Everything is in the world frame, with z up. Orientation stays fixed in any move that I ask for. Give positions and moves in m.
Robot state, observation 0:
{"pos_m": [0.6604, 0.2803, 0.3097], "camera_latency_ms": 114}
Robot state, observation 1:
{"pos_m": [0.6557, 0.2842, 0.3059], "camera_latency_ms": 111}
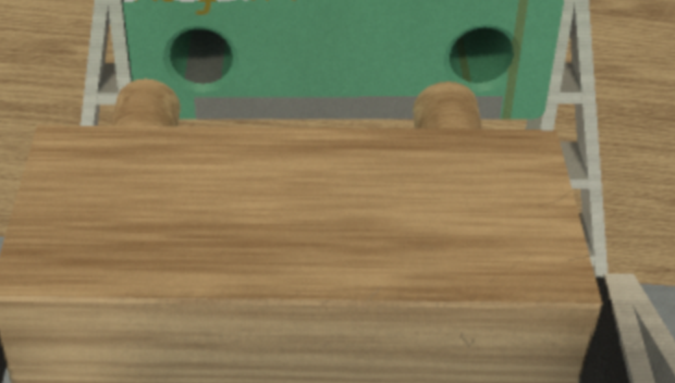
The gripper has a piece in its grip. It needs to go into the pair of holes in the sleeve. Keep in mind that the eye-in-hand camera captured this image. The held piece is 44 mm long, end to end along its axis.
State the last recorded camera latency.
111 ms
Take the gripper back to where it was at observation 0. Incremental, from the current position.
[0.0047, -0.0039, 0.0038]
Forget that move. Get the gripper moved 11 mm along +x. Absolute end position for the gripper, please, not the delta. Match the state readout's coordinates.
[0.6667, 0.2842, 0.3059]
